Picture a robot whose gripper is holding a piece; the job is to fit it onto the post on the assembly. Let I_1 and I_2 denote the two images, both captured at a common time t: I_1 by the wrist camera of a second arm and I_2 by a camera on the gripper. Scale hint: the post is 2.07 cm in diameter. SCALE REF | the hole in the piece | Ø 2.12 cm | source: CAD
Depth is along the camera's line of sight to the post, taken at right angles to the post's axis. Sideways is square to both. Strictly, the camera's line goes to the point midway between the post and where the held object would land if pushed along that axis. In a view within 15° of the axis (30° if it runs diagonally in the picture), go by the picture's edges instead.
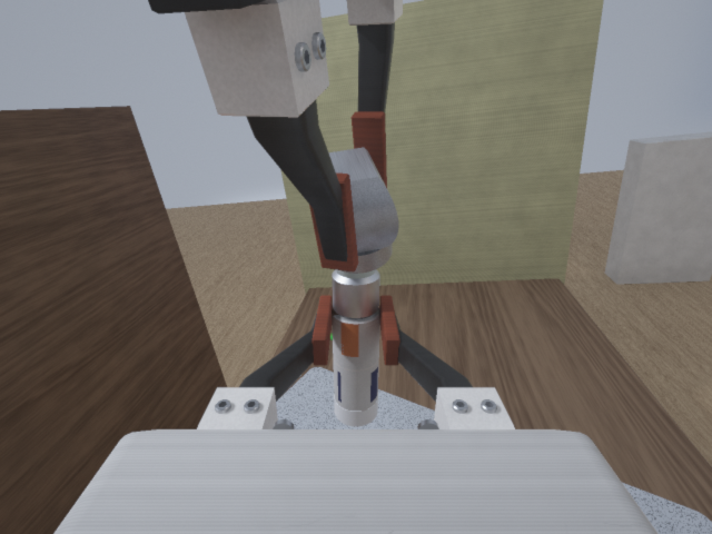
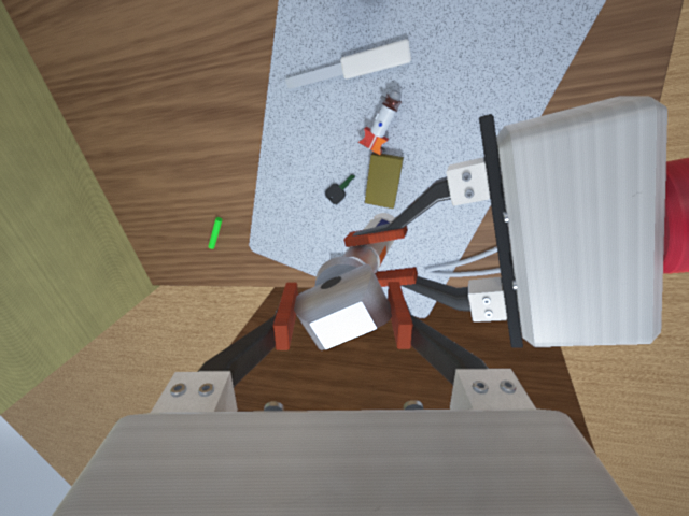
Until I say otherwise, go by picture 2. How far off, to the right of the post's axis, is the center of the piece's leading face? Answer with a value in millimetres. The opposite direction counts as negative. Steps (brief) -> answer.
Leading end at (342, 280), post at (351, 275)
Gap along the axis ≈ 8.2 mm
Pushed straight on, it lands at (347, 273)
Its miss has a component of 3.9 px to the left
Scale that way ≈ 1.86 px/mm
Offset = 3.9 / 1.86 = 2.1 mm
So: -2.1

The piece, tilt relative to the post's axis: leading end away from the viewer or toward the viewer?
away

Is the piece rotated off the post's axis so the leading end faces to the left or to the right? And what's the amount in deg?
16 deg left

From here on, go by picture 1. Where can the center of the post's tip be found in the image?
(355, 270)

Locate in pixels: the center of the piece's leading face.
(359, 251)

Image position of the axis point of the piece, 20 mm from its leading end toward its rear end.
(355, 211)

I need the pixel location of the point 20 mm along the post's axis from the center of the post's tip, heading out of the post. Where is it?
(355, 225)

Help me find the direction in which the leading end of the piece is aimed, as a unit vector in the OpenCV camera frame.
[0.08, 0.74, 0.67]

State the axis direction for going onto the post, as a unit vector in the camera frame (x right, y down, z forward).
[0.00, 0.92, 0.40]

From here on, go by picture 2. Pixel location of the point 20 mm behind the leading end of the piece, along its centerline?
(342, 301)

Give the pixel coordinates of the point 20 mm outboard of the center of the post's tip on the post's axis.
(338, 294)

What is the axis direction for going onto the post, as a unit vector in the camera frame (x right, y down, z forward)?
[0.33, -0.41, 0.85]

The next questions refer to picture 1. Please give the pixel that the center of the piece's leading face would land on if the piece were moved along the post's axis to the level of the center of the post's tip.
(359, 268)
